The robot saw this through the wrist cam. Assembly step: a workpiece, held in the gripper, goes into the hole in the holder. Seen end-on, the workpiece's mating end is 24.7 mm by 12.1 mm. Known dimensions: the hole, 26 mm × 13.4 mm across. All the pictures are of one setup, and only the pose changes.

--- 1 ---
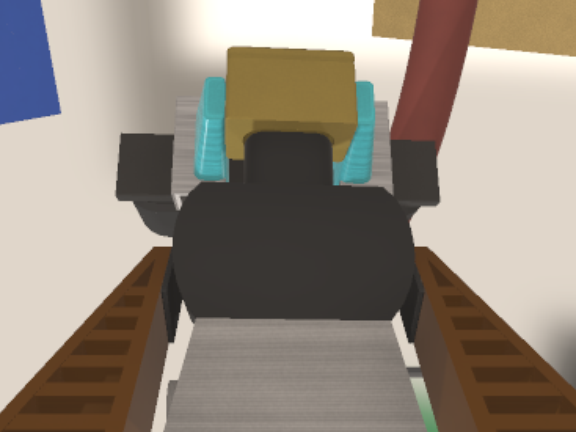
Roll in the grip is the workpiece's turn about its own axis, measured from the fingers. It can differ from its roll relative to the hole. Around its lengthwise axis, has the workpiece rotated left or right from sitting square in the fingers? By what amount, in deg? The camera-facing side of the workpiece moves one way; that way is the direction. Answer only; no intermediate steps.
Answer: 4° right
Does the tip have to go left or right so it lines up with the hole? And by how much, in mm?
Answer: 0 mm
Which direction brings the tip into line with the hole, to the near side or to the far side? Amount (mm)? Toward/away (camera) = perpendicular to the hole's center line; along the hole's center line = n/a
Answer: 0 mm
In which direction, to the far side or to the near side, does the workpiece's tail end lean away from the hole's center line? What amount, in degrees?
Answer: 0°

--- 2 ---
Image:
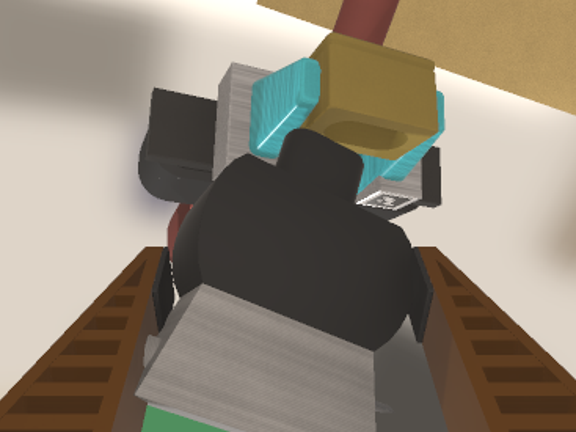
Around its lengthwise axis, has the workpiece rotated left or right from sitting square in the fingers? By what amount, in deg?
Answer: 24° right
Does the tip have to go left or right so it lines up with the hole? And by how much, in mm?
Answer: 12 mm right
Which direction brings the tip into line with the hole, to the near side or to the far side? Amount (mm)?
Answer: 4 mm to the far side
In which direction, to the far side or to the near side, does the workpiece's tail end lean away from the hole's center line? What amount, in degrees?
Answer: 9° to the near side

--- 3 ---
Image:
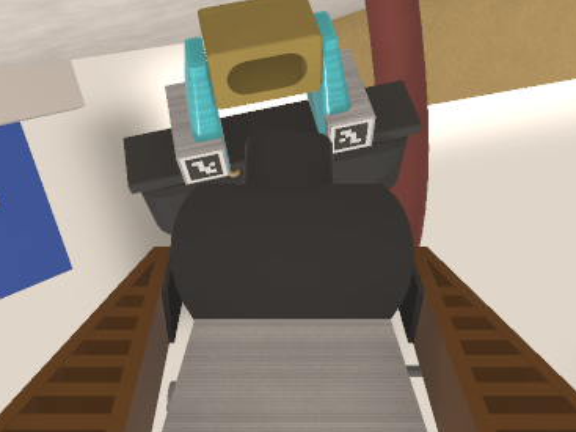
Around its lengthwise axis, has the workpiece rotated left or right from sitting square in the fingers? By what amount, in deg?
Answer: 0°
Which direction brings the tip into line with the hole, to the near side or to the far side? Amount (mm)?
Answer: 3 mm to the far side
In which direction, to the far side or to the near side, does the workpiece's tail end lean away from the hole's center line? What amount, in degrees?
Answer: 10° to the far side

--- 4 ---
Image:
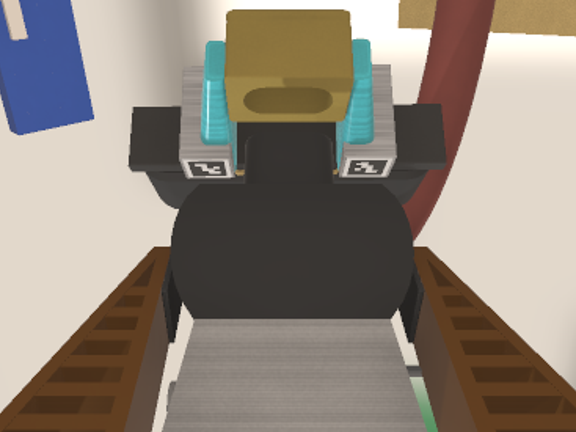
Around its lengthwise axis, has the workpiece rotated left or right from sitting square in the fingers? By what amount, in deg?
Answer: 0°
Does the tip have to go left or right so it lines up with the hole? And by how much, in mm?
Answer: 0 mm
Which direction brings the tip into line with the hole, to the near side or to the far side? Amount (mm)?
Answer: 0 mm
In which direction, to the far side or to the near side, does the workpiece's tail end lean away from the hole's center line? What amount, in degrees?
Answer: 0°
